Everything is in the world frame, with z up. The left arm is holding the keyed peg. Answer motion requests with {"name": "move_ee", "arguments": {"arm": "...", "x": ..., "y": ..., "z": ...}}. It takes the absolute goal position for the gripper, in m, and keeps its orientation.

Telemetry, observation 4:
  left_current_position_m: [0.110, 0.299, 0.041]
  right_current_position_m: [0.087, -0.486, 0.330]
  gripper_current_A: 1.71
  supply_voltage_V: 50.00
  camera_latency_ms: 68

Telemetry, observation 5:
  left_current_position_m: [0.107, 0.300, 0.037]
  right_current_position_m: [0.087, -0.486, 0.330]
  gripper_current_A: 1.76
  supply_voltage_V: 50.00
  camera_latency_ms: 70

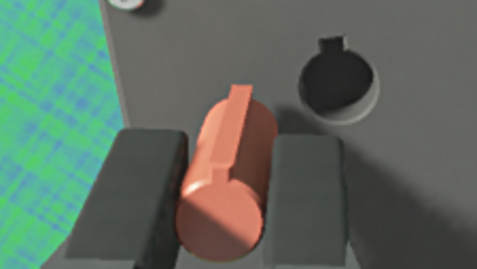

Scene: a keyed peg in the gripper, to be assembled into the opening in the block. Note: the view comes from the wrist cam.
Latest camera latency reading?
70 ms

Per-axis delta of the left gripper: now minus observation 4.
[-0.003, 0.001, -0.004]

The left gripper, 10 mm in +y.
{"name": "move_ee", "arguments": {"arm": "left", "x": 0.107, "y": 0.310, "z": 0.037}}
